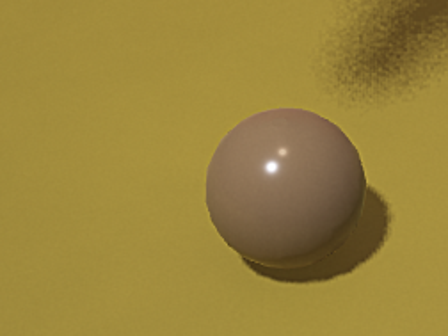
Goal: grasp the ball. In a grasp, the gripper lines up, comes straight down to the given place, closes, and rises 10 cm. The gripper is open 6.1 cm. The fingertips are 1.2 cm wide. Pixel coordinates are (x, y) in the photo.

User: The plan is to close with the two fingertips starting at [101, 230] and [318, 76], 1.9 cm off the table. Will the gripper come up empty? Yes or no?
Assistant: Yes
